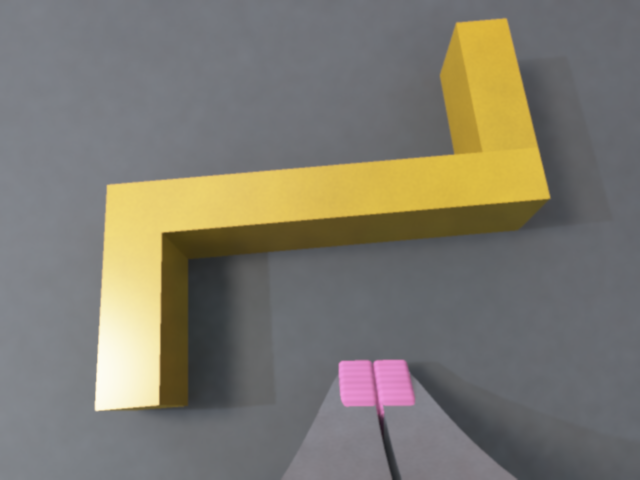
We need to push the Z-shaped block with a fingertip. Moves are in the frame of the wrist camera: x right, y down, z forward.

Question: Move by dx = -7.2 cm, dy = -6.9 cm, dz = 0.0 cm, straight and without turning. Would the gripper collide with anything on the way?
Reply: Yes

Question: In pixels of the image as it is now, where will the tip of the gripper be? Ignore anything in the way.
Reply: (99, 123)

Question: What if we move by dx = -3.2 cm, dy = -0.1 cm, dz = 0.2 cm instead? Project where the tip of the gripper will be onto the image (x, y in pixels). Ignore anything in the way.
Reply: (253, 376)
